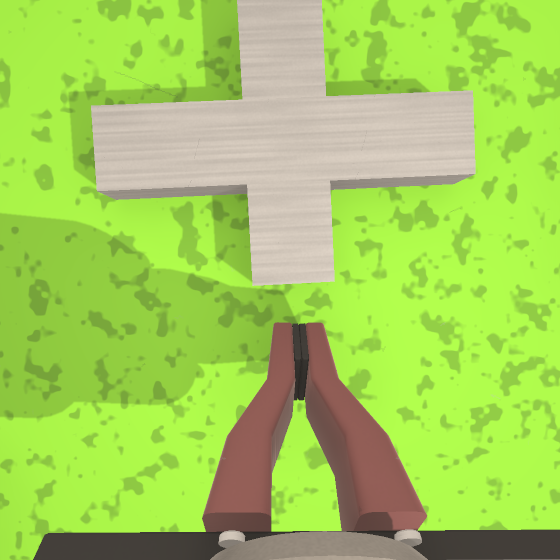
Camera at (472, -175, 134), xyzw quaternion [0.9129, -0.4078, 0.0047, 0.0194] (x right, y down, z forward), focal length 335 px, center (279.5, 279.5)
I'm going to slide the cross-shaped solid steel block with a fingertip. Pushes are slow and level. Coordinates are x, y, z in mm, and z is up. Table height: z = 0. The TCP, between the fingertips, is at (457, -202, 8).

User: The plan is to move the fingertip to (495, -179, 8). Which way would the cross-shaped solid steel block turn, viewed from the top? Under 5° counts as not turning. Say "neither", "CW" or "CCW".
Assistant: CCW
